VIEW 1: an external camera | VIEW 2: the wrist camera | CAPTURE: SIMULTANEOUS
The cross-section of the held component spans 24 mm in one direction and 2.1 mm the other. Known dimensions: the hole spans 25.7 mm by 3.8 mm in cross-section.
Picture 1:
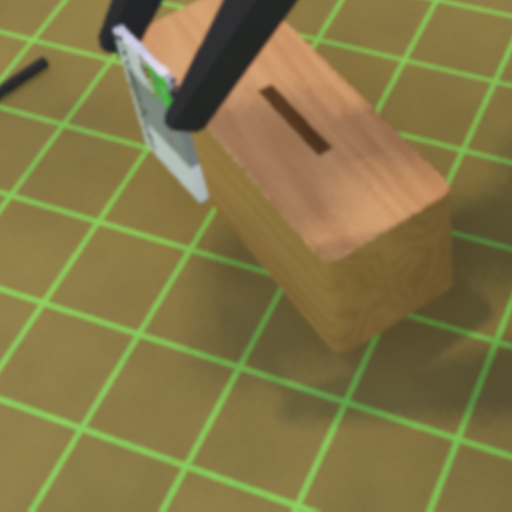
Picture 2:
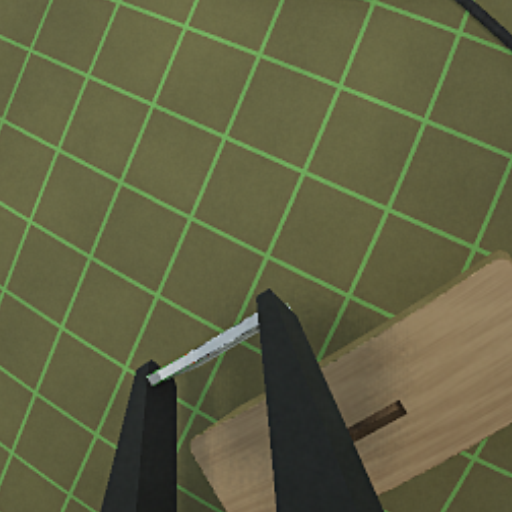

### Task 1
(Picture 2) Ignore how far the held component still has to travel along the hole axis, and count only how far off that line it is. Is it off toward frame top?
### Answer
Yes
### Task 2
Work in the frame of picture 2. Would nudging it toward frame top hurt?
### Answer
Yes
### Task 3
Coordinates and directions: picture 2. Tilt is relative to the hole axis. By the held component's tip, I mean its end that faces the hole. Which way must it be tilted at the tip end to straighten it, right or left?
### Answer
right
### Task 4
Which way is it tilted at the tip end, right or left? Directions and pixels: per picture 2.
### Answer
left
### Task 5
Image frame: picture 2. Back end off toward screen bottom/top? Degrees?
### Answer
Toward screen top, 4.0°
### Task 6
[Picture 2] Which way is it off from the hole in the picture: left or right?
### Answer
Left
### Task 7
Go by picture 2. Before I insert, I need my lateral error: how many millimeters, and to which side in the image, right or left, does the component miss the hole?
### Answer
23.1 mm, left
